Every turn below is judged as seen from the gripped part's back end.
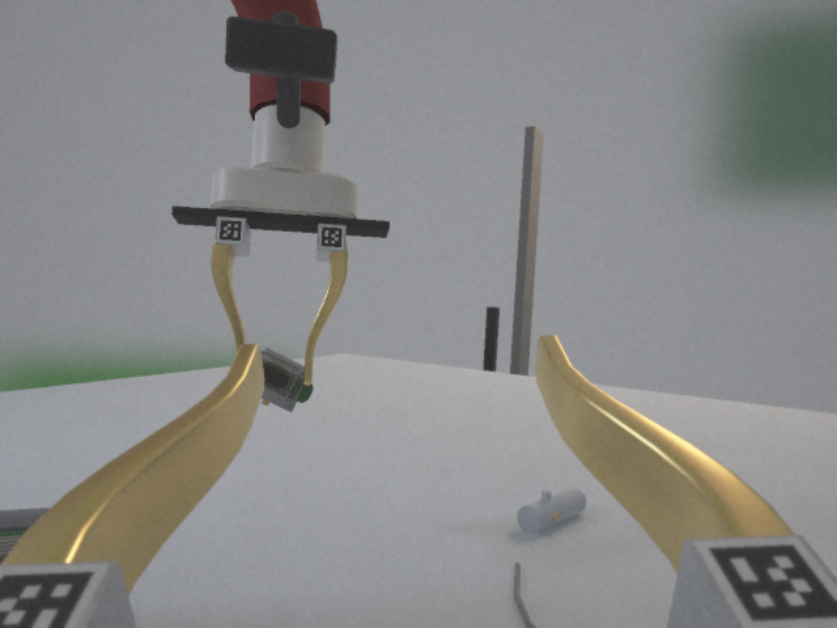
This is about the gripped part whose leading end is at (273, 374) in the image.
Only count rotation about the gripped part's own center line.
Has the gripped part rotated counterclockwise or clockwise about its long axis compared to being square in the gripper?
Counterclockwise
